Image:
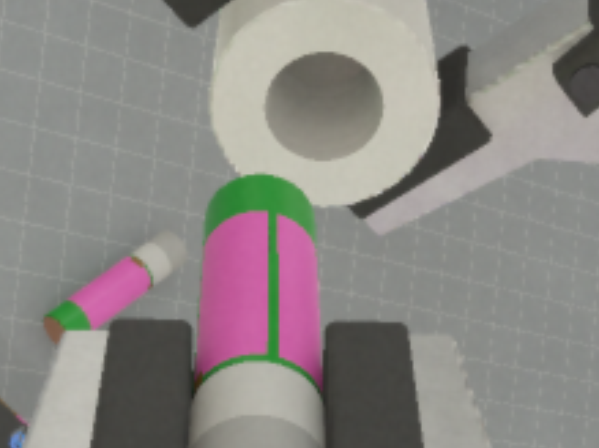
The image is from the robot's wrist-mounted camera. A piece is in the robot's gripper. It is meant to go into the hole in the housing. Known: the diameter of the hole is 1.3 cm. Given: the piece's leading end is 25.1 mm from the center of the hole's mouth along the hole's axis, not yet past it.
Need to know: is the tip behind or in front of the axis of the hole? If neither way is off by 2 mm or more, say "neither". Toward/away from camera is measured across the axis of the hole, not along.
neither
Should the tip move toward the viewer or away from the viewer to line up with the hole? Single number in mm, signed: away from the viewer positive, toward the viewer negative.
+0.2
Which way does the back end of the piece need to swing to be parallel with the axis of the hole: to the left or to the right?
Left
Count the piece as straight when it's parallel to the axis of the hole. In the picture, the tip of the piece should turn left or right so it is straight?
right
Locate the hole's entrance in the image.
(323, 107)
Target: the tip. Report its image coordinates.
(259, 220)
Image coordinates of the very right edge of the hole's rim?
(383, 109)
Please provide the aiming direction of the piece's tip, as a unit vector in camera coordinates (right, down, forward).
[0.02, -0.59, 0.81]
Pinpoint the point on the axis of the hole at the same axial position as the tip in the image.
(324, 224)
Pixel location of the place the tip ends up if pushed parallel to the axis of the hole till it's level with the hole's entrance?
(267, 104)
